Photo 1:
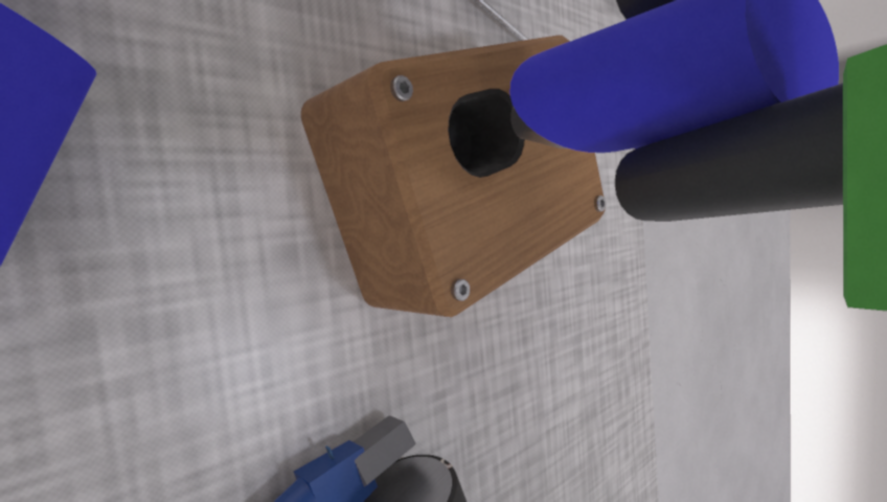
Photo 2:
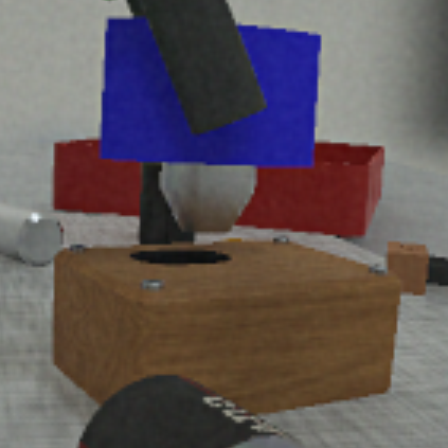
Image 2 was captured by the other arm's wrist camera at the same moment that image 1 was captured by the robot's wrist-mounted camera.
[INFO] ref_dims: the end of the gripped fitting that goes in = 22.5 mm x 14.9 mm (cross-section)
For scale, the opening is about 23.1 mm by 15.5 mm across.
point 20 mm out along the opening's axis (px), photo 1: (569, 111)
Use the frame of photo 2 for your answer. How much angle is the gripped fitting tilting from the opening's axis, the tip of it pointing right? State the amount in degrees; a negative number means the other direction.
0
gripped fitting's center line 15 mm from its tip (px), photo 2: (209, 167)
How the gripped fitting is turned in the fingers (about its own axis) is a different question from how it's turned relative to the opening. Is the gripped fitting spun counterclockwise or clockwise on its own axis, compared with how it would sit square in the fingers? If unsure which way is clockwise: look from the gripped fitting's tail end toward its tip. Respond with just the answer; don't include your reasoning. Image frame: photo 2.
counterclockwise
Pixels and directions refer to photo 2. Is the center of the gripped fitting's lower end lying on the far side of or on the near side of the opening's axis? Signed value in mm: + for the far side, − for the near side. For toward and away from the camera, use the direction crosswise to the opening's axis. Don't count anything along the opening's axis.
3
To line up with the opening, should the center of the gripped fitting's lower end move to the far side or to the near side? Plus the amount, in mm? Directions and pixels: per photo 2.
3 mm to the near side
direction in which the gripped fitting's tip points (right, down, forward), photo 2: [-0.06, 0.98, 0.18]
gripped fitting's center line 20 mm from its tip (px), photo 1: (615, 98)
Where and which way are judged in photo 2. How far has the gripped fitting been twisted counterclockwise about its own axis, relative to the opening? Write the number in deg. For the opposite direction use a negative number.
-13
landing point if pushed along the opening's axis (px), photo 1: (506, 126)
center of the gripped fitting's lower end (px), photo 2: (205, 230)
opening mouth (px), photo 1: (489, 132)
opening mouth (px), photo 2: (181, 256)
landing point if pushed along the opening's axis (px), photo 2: (203, 255)
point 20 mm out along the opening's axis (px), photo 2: (185, 172)
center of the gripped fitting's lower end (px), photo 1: (528, 120)
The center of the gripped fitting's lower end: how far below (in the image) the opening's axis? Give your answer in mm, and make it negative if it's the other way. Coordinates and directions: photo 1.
0
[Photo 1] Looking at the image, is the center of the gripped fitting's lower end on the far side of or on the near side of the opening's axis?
far side
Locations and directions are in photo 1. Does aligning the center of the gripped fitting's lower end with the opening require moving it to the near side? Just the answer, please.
yes
